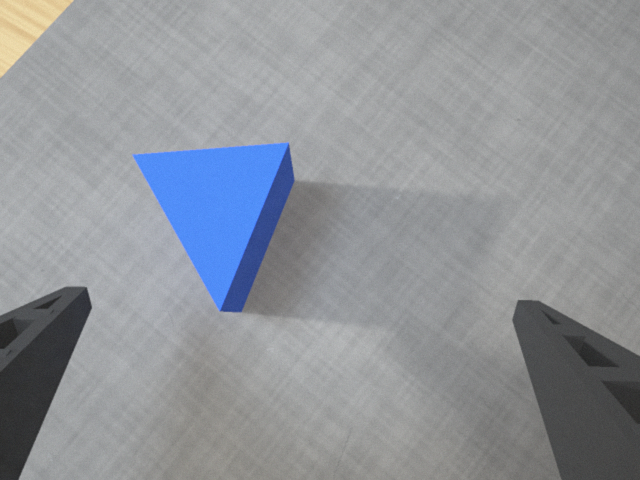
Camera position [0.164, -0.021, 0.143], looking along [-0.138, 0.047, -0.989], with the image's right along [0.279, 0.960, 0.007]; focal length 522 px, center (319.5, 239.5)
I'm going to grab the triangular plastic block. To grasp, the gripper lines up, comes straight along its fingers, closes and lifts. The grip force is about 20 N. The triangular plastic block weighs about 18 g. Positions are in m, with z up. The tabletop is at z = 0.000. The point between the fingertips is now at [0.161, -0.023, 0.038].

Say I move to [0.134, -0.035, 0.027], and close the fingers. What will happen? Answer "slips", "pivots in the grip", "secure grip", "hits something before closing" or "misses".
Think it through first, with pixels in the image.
Open fingertips: [32, 199] and [407, 211]
Their height above the table: 0.027 m
Way in: clear.
The fingers overlap it by 0.009 m from their tips.
Width at the pads: 0.024 m
Once gripped, the pads press on it about 25° from head-on.
Weight: about 18 g
Center of mass: [226, 215]
The pads can hold that.
Answer: secure grip

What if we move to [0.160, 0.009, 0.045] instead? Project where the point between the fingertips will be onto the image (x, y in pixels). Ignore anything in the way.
[464, 248]

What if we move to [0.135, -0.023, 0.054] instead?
[259, 157]
